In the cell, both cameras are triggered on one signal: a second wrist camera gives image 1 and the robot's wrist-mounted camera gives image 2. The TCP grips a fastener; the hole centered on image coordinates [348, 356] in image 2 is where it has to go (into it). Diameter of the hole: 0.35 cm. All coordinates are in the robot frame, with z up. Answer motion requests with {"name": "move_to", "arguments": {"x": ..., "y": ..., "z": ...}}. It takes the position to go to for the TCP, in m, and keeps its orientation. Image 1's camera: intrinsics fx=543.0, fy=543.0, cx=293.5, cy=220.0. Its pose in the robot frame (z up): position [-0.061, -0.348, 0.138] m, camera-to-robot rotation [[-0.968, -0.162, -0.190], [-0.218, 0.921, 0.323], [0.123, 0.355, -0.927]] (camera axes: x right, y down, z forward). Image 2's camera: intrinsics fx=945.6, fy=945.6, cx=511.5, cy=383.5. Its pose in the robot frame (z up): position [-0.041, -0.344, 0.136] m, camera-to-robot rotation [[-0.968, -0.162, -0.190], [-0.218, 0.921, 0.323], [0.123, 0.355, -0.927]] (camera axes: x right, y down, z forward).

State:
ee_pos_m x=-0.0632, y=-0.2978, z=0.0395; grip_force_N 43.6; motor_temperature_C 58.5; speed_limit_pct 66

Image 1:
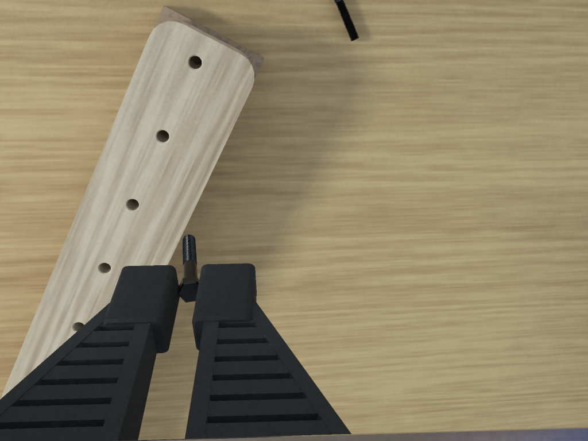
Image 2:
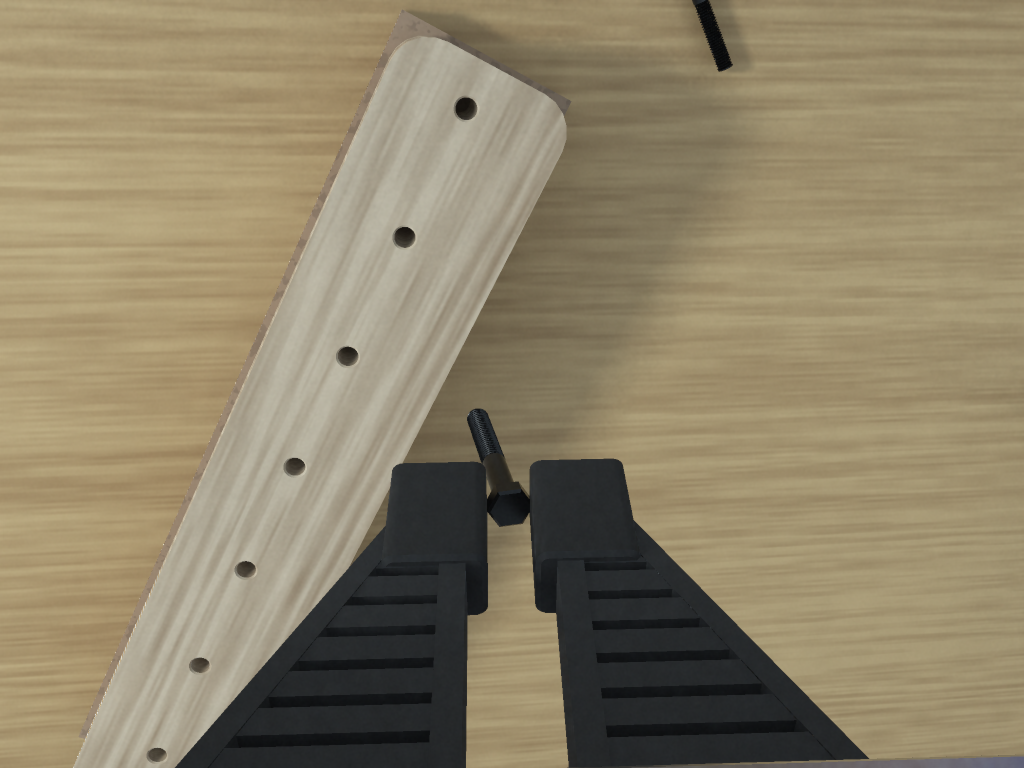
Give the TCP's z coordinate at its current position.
0.0395

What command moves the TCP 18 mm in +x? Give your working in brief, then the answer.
Now at x=-0.0632, y=-0.2978, z=0.0395
Move by x=0.0180, y=0.0000, z=0.0000
x: -0.0632 + 0.0180 = -0.0452
y: -0.2978 + 0.0000 = -0.2978
z: 0.0395 + 0.0000 = 0.0395
Answer: {"name": "move_to", "arguments": {"x": -0.0452, "y": -0.2978, "z": 0.0395}}

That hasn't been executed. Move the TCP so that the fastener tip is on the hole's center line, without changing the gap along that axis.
{"name": "move_to", "arguments": {"x": -0.0455, "y": -0.2899, "z": 0.0395}}
